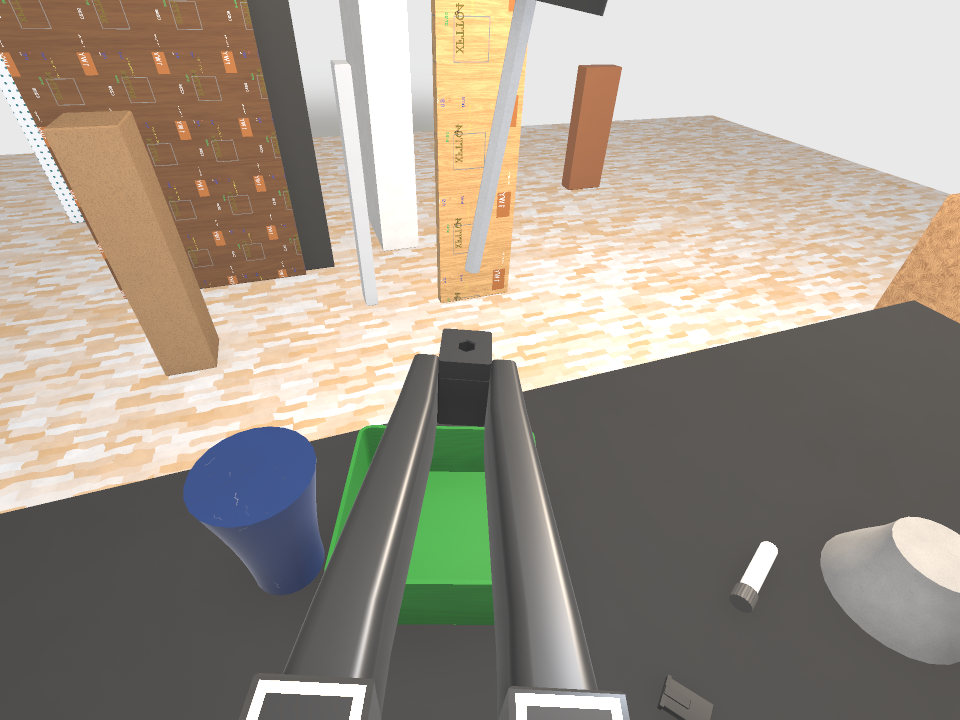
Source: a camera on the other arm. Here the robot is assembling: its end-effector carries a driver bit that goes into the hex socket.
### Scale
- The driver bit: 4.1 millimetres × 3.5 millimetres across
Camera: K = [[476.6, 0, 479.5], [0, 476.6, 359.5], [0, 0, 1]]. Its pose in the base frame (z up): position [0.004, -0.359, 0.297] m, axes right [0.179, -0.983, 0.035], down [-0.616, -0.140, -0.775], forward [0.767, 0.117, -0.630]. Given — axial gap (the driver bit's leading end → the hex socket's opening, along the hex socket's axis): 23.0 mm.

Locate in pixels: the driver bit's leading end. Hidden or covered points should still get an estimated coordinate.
(471, 270)

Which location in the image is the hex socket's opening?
(466, 345)

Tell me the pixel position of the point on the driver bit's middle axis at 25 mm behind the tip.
(492, 165)

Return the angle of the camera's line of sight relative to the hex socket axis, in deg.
53

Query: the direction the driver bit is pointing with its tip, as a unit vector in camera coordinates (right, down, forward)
[-0.19, 0.76, 0.62]

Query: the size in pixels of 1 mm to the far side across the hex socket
2.2

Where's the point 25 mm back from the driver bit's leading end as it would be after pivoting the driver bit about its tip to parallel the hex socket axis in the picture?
(479, 164)

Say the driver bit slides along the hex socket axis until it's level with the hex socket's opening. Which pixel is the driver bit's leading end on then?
(466, 345)

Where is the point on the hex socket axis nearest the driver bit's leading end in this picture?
(471, 270)

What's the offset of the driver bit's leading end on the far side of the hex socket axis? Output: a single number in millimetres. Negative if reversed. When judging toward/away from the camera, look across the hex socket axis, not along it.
0

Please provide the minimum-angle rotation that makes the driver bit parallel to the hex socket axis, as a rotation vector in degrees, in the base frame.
[-6, -1, 0]

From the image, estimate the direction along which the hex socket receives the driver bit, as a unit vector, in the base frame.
[-0.01, 0.04, -1.00]
